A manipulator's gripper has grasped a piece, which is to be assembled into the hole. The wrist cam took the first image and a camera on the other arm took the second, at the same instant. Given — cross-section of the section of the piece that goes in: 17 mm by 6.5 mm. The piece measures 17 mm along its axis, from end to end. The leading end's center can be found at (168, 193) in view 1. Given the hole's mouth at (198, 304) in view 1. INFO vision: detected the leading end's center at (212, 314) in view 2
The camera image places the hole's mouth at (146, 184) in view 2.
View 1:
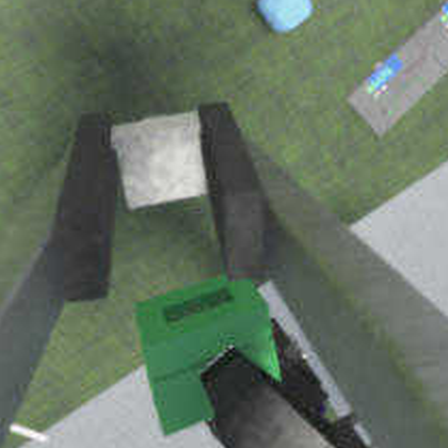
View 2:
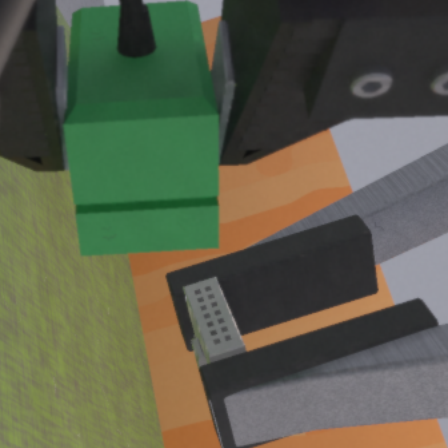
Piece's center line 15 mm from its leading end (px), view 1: (156, 131)
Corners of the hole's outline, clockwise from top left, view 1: (161, 308), (227, 286), (235, 299), (166, 323)
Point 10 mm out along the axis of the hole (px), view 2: (149, 233)
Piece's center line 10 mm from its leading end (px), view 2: (220, 350)
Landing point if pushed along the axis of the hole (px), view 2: (209, 165)
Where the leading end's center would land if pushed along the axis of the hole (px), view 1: (193, 332)

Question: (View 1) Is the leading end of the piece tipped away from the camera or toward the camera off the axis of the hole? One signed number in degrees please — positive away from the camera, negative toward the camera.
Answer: 9

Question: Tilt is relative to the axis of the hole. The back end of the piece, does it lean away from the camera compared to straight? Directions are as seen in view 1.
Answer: No

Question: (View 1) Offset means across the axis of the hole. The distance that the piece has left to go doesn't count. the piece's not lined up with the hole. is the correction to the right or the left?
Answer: to the right

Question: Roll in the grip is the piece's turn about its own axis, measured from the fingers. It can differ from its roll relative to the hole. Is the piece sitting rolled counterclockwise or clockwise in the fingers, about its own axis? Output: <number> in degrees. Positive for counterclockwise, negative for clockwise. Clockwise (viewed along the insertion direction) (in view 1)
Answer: 0

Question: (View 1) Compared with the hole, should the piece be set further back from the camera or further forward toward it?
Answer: Further back

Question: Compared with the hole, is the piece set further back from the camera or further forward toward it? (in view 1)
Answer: Further forward

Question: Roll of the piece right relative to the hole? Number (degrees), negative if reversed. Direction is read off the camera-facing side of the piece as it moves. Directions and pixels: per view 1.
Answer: -11
